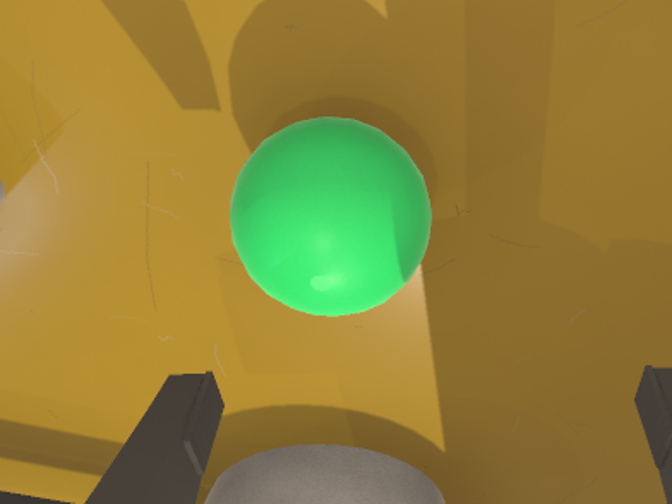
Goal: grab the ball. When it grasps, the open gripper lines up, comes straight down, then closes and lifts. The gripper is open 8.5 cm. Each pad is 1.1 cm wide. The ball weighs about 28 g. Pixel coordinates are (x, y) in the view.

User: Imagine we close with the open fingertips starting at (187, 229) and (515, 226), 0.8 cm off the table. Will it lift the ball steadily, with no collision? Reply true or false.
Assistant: true
